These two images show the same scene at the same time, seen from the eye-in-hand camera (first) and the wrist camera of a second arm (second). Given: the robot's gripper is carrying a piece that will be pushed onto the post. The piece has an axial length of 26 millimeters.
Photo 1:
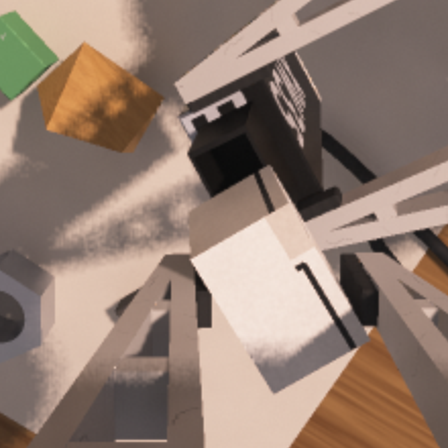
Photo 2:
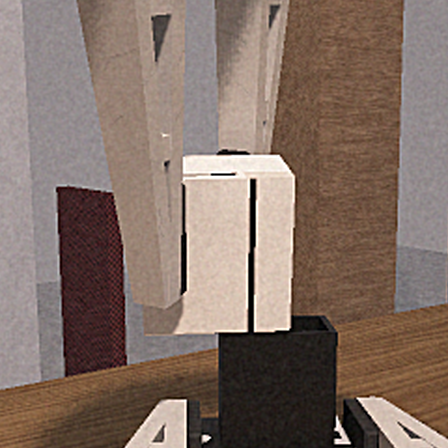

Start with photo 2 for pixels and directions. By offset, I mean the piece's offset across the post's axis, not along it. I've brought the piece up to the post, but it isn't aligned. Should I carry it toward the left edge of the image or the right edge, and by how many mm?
The right edge, 10.6 mm
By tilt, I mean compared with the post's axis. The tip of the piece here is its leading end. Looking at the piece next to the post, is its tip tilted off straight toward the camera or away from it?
Its tip is tilted off away from the camera.
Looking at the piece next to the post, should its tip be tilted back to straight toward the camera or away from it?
Its tip should be tilted back toward the camera.
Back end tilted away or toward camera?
toward
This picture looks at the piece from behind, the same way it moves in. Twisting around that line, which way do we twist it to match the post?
Clockwise.
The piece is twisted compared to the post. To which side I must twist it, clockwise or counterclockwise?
Clockwise
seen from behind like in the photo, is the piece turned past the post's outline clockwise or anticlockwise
anticlockwise
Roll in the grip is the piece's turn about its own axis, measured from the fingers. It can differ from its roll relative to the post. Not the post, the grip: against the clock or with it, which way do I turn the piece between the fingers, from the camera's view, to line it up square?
with
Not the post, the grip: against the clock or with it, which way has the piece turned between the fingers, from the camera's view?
against
